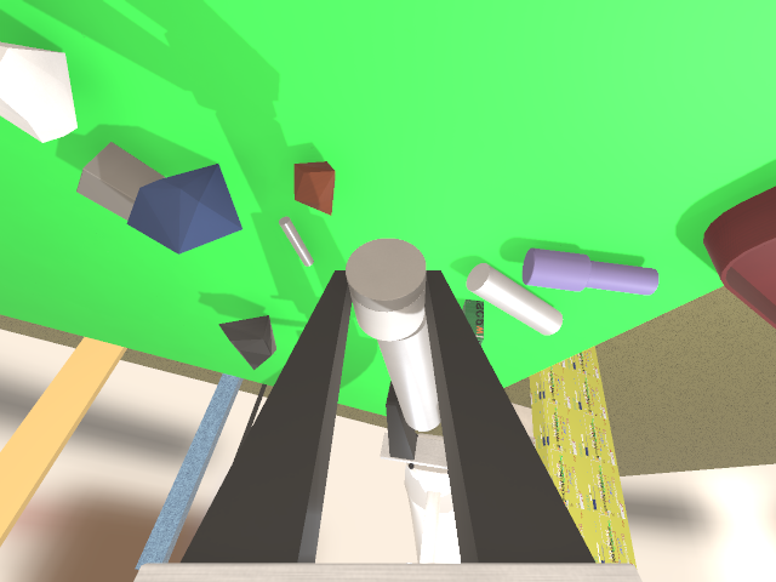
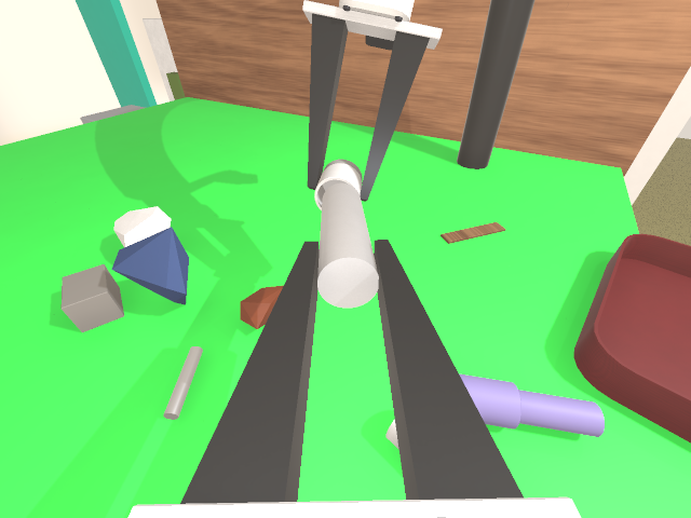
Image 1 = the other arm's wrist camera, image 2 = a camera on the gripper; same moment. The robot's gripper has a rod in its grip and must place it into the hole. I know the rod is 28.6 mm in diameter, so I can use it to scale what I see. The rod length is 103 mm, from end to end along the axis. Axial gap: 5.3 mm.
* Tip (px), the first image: (399, 317)
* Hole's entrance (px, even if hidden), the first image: (390, 310)
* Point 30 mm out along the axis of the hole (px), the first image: (392, 339)
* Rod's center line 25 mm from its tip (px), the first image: (406, 346)
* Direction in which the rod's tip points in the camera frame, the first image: [-0.19, -0.70, -0.69]
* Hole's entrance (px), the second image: (336, 198)
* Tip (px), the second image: (341, 201)
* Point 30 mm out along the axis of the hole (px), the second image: (330, 219)
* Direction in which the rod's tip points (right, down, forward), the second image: [-0.04, -0.52, 0.85]
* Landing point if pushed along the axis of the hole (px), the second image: (342, 198)
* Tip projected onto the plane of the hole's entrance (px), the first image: (398, 312)

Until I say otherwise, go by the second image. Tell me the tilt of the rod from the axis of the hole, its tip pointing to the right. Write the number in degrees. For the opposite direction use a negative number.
-7

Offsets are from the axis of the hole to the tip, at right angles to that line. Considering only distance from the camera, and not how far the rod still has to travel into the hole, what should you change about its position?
Move it farther from the camera

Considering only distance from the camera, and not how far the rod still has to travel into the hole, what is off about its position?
It is too close to the camera

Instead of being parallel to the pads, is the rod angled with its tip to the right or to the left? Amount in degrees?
2 degrees left

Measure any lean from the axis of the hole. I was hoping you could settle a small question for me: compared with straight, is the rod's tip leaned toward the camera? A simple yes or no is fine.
No

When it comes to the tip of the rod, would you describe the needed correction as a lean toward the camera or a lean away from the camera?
Toward

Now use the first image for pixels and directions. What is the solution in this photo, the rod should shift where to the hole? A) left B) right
A

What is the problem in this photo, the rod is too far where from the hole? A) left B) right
B
